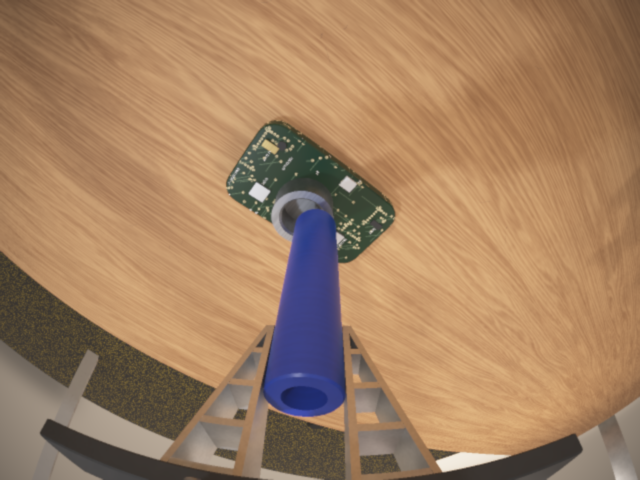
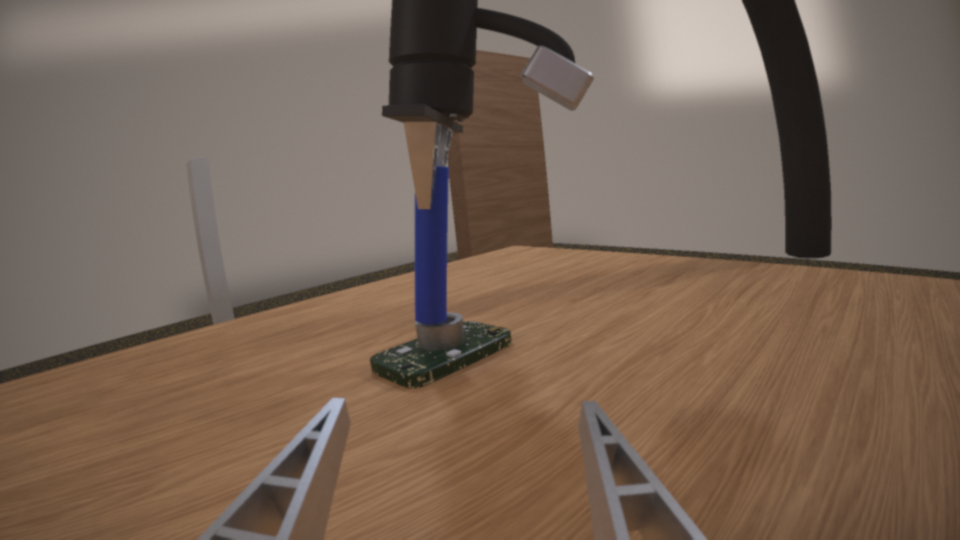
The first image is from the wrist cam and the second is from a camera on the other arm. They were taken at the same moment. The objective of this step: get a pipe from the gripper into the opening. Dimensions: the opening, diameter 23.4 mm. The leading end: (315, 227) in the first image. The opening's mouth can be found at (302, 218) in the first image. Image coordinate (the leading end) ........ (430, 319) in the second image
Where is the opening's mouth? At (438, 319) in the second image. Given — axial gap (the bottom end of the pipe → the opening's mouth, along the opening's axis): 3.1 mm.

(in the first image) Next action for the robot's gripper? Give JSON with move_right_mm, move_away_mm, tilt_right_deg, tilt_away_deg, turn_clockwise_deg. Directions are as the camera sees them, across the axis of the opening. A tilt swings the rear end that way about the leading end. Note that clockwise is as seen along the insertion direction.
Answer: {"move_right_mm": -7.7, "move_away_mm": -2.9, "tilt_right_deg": 1, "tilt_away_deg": 8, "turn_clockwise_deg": 0}
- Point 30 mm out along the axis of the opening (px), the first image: (297, 252)
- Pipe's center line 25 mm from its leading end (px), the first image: (313, 250)
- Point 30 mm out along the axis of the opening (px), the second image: (433, 278)
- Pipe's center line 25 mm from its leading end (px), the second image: (430, 284)
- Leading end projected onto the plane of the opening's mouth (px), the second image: (431, 323)
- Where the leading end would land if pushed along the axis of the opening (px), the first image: (315, 224)

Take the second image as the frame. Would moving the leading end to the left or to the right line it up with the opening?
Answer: Right

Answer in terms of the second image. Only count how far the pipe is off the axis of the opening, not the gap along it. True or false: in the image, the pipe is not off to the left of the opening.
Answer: False
